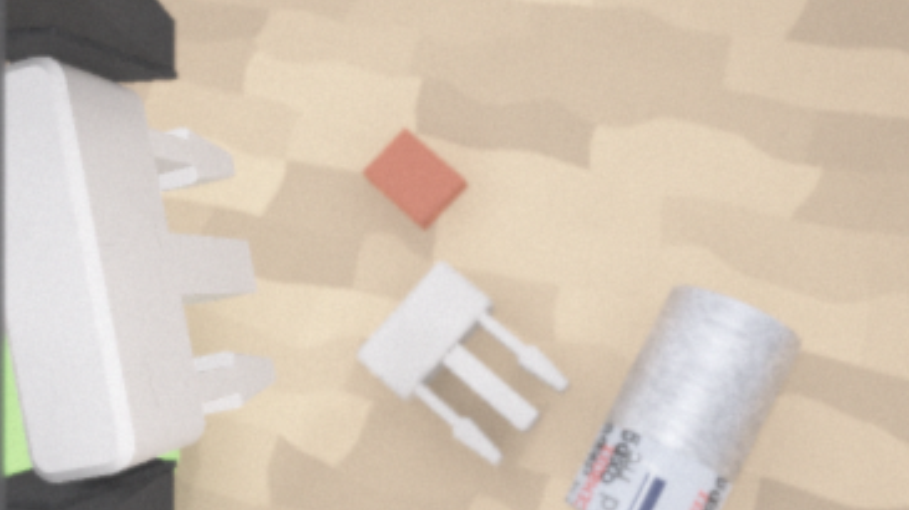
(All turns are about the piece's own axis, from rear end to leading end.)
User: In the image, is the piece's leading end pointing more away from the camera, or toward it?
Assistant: Away
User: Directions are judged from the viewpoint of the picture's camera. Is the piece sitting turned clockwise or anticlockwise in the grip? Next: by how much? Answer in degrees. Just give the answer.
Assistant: Anticlockwise, 12°
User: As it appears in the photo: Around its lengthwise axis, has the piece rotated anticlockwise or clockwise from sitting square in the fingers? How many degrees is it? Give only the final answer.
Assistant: Anticlockwise, 12°
